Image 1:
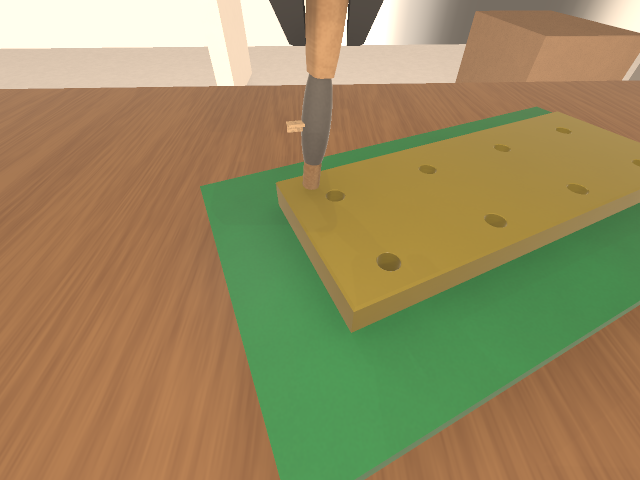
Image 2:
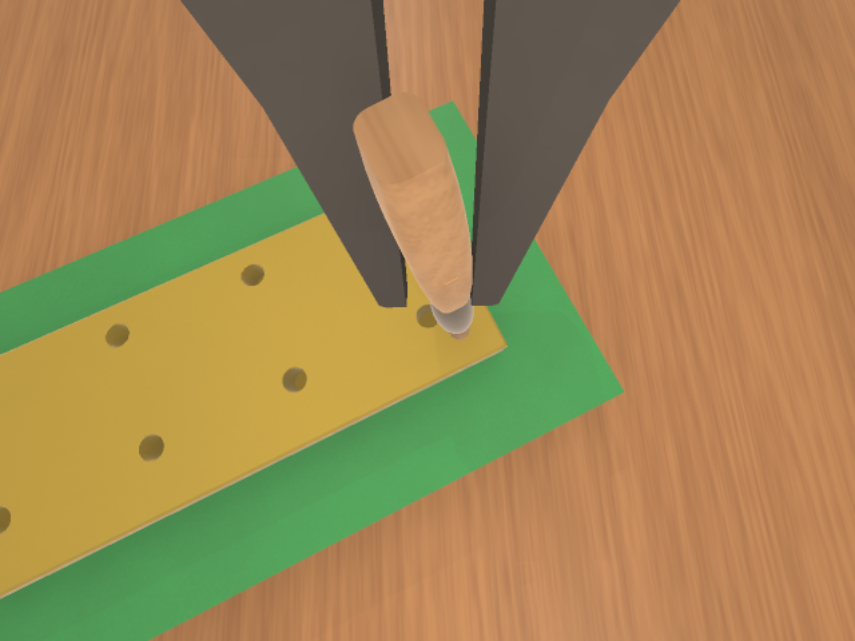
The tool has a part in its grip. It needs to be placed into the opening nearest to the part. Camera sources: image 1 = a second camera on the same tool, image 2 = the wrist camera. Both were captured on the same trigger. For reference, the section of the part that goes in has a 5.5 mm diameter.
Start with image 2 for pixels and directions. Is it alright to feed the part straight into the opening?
Not yet. Tilt the part's tail end 6° to the right, pivoting on its tip. Move the part 8.1 mm to the left and 3.8 mm toward the top of the picture. Then slide it straight in.
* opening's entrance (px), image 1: (335, 195)
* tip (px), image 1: (310, 185)
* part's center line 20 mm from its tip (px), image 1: (315, 126)
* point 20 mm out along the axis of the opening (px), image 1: (336, 136)
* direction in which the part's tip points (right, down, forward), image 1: [-0.11, 0.71, 0.70]
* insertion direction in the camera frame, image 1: [0.00, 0.71, 0.70]
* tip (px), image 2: (459, 329)
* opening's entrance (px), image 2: (428, 315)
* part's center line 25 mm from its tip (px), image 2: (451, 304)
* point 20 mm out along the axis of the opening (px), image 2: (425, 294)
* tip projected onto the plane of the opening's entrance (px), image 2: (459, 330)
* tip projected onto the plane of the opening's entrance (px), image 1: (311, 188)
